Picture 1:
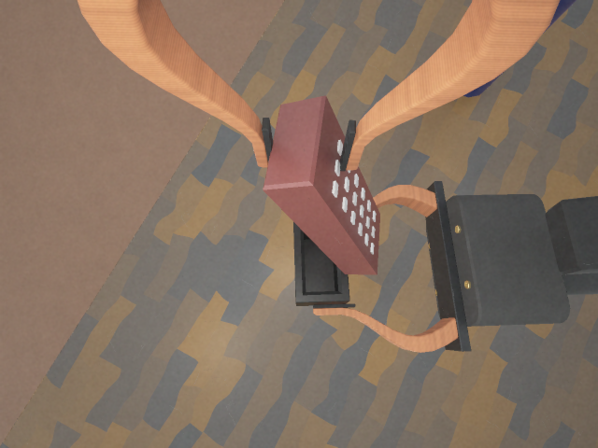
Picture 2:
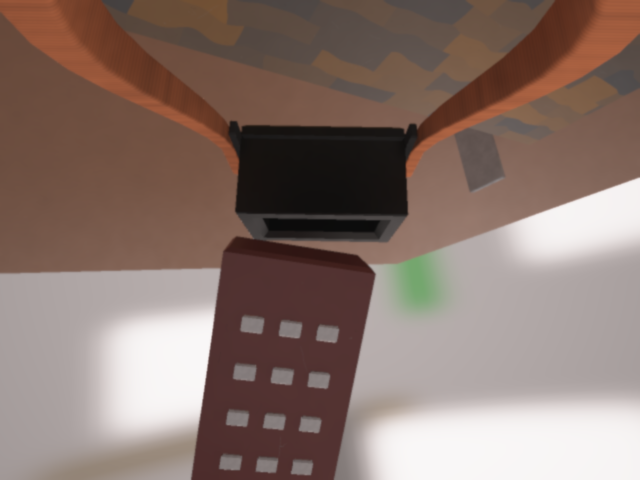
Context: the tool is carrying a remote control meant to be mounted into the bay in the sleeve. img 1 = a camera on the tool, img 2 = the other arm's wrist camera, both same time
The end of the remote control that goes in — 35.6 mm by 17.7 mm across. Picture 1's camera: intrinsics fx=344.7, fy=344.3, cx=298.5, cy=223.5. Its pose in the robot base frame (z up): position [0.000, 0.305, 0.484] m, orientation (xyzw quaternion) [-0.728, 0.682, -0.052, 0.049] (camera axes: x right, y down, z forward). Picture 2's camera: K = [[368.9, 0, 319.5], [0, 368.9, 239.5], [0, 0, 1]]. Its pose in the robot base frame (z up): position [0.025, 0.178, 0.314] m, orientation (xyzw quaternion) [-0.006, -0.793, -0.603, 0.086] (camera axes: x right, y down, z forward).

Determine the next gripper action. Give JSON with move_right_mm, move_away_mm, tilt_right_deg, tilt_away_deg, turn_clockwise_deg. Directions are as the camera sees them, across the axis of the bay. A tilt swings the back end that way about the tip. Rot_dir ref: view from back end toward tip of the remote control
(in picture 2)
{"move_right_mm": 5.8, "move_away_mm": 23.4, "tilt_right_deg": 9, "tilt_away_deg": -23, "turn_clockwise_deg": -9}
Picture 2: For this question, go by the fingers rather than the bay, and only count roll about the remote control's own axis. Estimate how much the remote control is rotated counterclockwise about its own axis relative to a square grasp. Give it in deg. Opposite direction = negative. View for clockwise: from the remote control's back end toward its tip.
-6
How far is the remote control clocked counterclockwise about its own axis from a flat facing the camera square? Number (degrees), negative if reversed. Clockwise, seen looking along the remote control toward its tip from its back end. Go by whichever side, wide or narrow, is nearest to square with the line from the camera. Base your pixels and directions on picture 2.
-5
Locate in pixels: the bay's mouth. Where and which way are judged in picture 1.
[320, 259]
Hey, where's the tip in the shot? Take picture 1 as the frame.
[363, 244]
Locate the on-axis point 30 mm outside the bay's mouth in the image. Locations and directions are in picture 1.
[323, 247]
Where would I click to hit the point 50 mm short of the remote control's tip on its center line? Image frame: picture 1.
[336, 203]
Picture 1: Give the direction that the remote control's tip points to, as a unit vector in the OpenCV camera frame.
[0.39, 0.41, 0.82]
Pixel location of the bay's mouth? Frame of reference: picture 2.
[321, 229]
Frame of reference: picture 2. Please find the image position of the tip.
[300, 251]
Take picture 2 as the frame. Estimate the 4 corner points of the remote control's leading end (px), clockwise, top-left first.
[236, 236], [357, 254], [371, 268], [229, 246]
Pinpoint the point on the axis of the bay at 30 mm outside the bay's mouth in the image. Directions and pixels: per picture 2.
[319, 325]
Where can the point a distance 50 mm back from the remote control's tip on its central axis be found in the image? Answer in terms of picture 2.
[269, 429]
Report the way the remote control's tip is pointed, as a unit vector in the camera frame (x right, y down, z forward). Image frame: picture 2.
[0.17, -0.97, -0.14]
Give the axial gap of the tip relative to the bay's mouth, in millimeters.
12.5 mm
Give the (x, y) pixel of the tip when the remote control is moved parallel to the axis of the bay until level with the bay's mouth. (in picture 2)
[301, 204]
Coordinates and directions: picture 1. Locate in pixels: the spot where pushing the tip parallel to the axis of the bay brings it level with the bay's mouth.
[359, 249]
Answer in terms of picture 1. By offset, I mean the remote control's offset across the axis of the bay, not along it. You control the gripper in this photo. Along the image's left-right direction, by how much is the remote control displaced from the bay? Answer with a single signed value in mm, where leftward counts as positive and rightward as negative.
-23.4 mm
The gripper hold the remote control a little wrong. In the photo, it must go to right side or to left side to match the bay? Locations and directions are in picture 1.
Left side
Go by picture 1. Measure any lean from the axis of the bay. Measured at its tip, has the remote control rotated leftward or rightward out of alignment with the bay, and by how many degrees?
Rightward, 23°
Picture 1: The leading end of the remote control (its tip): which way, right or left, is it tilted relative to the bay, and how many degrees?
Right, 23°
